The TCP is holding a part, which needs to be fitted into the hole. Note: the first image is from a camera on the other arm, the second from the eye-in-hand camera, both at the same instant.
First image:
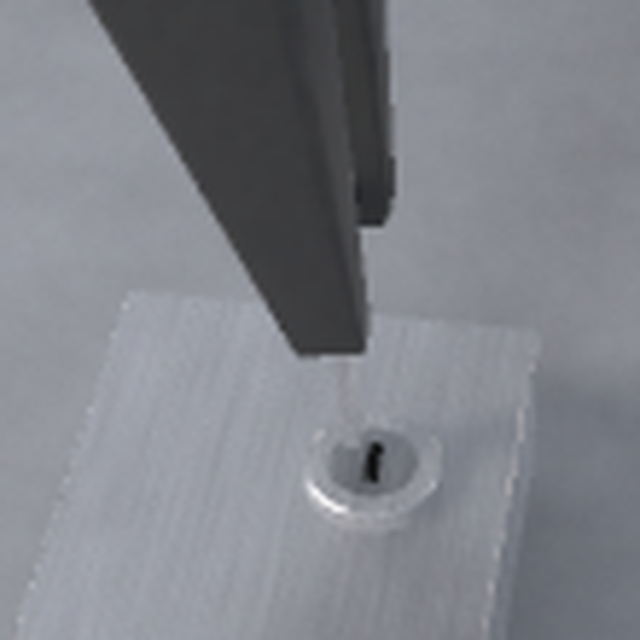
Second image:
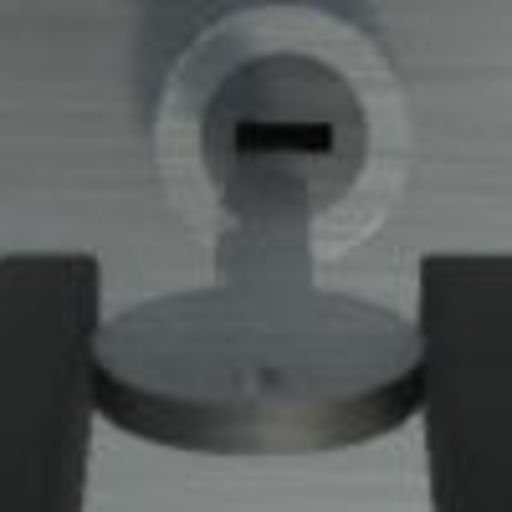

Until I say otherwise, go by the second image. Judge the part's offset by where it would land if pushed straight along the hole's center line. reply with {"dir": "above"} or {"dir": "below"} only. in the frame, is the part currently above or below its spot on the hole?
{"dir": "below"}

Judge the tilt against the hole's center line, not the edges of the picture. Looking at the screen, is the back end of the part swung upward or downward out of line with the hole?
downward

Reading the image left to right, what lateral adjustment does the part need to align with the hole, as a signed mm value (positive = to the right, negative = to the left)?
+2.0 mm

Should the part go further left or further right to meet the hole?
right

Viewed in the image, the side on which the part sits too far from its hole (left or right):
Left

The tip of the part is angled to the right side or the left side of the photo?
It is angled to the right side.
